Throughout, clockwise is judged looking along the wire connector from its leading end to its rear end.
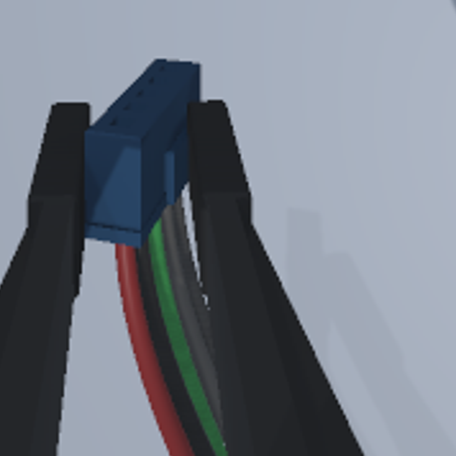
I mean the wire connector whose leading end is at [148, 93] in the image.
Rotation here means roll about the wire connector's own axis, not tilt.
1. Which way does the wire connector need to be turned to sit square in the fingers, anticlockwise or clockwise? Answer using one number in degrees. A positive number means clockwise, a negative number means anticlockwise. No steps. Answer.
-19
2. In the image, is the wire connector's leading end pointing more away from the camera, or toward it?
Toward
